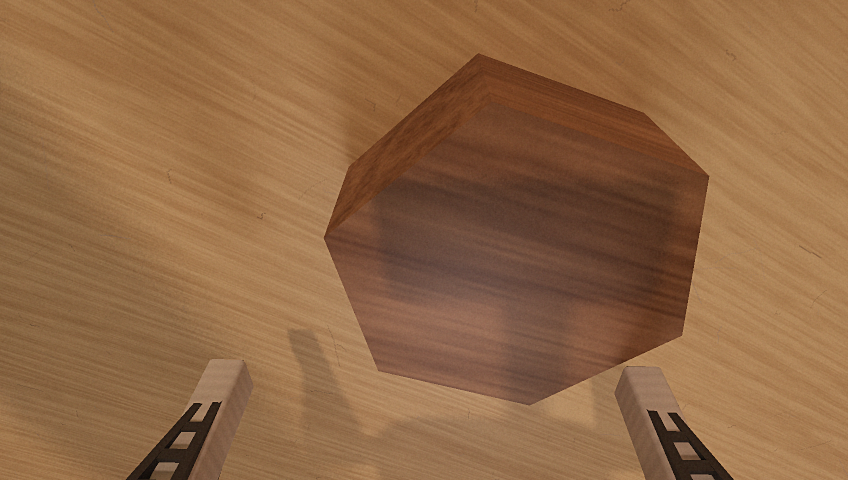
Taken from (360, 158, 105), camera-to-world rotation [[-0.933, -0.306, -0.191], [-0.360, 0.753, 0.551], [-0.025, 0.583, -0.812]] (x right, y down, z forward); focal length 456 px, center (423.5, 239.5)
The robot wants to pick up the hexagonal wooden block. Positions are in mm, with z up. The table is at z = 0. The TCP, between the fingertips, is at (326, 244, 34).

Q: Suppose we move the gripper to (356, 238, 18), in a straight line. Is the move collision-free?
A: No.

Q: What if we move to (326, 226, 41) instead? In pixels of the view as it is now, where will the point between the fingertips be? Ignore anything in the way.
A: (464, 353)

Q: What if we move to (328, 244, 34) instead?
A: (426, 375)

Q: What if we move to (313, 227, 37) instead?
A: (516, 357)
